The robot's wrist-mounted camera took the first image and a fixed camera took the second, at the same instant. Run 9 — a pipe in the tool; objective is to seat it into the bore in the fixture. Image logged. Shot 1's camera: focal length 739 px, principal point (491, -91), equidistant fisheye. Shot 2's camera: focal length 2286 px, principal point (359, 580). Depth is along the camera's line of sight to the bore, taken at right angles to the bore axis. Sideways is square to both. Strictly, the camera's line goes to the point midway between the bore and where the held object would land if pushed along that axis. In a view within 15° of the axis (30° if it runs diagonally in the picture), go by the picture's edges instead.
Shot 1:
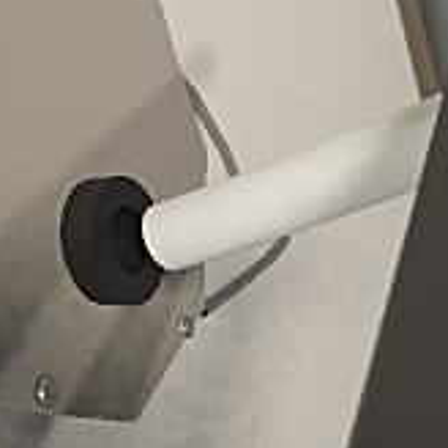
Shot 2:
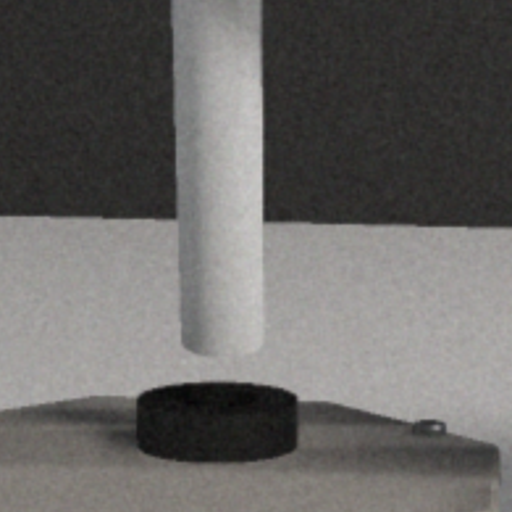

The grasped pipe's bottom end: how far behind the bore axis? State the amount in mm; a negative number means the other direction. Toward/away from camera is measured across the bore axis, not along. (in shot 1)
-1
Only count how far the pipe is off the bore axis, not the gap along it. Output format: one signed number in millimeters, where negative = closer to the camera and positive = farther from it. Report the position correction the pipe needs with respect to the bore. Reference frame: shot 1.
1
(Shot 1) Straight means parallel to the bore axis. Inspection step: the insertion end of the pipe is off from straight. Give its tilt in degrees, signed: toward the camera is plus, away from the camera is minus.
-8°
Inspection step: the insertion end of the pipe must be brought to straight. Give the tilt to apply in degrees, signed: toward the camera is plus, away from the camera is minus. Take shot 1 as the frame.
8°
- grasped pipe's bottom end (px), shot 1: (166, 237)
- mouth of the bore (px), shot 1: (130, 240)
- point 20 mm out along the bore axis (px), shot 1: (215, 235)
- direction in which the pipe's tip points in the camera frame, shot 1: [-0.90, 0.42, 0.10]
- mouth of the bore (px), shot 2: (217, 397)
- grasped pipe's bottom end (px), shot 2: (222, 340)
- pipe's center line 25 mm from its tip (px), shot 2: (219, 193)
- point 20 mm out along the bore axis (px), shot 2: (216, 275)
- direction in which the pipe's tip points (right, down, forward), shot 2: [-0.01, 0.87, 0.50]
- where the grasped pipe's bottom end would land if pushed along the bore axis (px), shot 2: (222, 399)
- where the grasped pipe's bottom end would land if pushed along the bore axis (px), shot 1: (126, 239)
